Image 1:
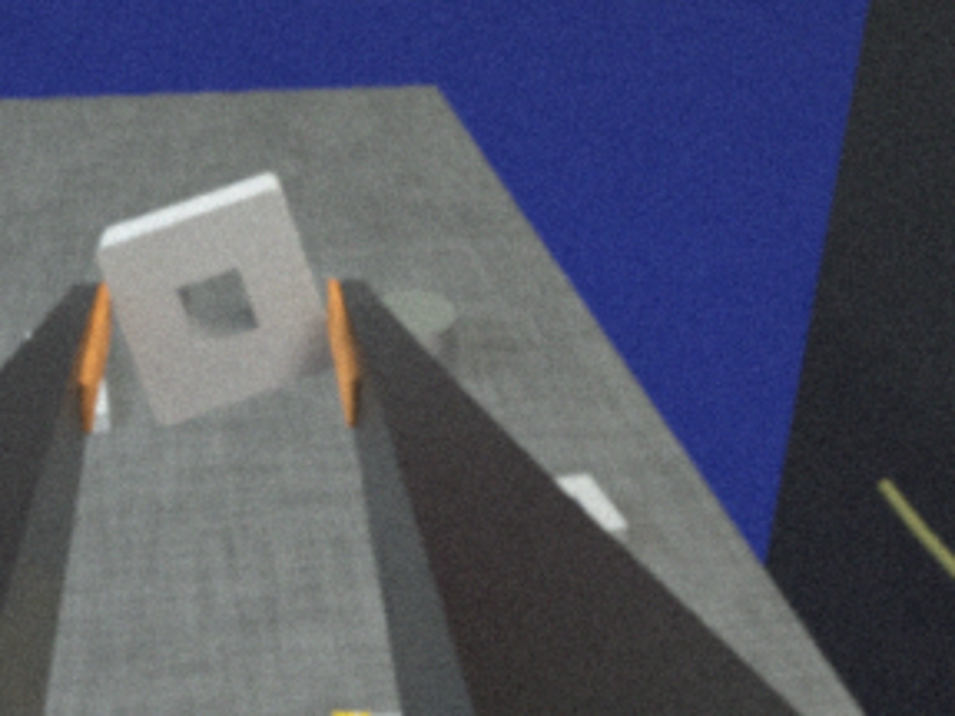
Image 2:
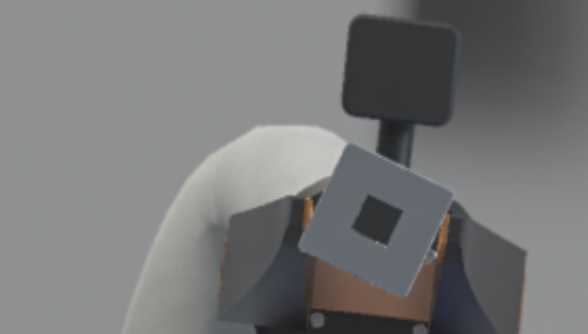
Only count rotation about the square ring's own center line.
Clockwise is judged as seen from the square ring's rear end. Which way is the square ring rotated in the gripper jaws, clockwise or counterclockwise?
Counterclockwise
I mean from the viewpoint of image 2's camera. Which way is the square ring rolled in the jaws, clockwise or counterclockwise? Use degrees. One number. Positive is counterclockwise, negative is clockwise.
-19
